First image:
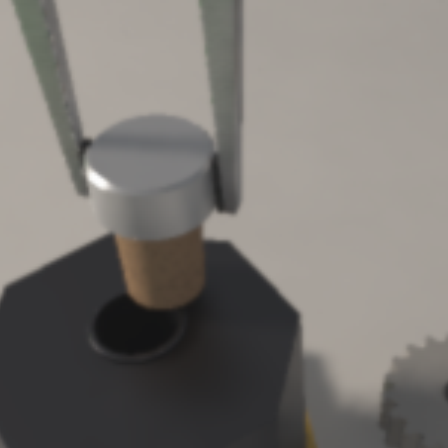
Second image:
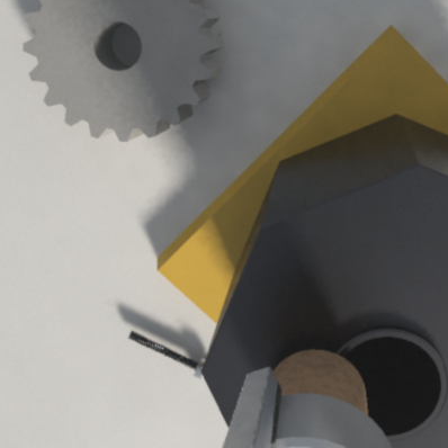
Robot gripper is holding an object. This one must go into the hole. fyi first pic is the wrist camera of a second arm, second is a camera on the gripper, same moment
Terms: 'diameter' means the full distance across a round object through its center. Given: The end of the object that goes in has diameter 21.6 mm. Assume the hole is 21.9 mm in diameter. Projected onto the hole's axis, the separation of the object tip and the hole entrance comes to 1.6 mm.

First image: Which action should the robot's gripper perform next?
Shift the object 9.4 mm left and 10.8 mm toward the camera. Then push it straight in.
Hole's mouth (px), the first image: (136, 322)
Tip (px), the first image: (166, 280)
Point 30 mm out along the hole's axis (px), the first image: (117, 235)
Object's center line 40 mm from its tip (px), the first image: (150, 158)
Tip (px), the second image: (315, 395)
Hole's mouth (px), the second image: (386, 387)
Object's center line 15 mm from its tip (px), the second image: (311, 435)
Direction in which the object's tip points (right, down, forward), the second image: [0.03, -0.22, 0.97]
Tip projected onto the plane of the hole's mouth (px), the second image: (316, 392)
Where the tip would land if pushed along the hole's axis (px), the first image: (166, 284)
